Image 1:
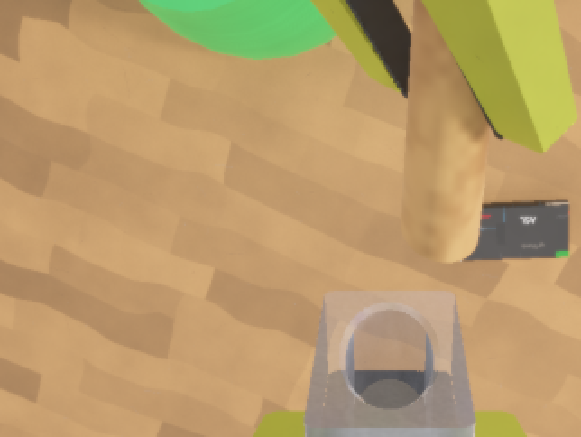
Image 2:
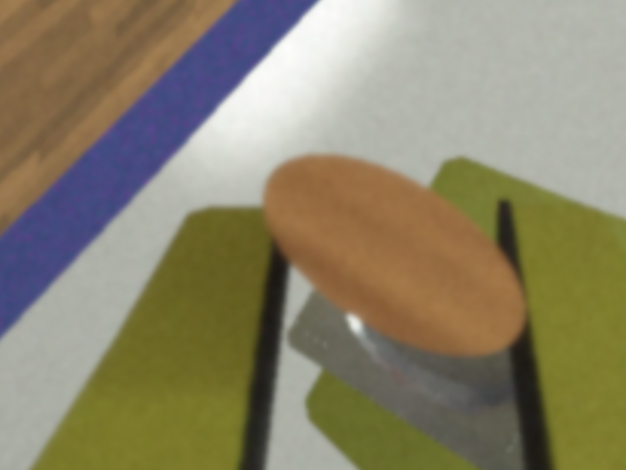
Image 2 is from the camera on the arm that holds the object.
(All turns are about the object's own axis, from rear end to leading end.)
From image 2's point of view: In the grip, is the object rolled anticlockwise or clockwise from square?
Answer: Clockwise
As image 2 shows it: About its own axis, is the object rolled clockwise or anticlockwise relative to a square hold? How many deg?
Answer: Clockwise, 31.2°
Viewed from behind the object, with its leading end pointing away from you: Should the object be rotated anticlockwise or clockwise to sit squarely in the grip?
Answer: Anticlockwise
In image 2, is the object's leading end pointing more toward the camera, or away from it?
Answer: Away
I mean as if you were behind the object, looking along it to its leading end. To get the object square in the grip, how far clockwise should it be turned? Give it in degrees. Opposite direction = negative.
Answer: -31.2
